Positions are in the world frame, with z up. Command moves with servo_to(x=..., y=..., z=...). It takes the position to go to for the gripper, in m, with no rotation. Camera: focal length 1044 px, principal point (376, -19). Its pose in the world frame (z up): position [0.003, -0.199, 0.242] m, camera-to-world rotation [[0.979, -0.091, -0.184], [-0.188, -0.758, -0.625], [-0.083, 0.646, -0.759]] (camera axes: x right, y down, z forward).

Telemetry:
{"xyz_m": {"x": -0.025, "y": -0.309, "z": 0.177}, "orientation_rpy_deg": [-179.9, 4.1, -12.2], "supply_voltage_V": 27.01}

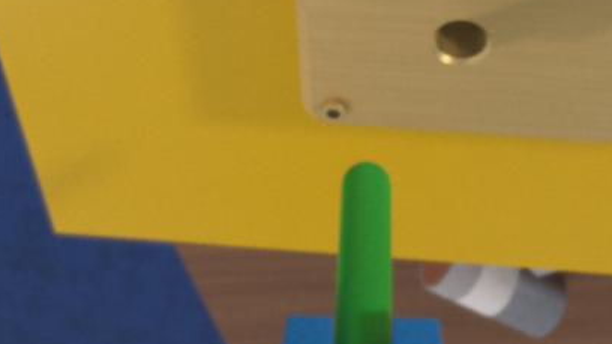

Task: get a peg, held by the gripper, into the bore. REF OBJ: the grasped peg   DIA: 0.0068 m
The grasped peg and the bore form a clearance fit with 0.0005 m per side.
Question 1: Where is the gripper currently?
{"x": -0.025, "y": -0.309, "z": 0.177}
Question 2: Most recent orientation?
[-179.9, 4.1, -12.2]
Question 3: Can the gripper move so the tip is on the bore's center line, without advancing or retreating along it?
servo_to(x=-0.012, y=-0.305, z=0.177)
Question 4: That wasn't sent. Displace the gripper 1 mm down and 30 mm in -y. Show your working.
Now at {"x": -0.025, "y": -0.309, "z": 0.177}
Move by {"x": 0.000, "y": -0.030, "z": -0.001}
x: -0.025 + 0.000 = -0.025
y: -0.309 - 0.030 = -0.339
z: 0.177 - 0.001 = 0.176
So: servo_to(x=-0.025, y=-0.339, z=0.176)
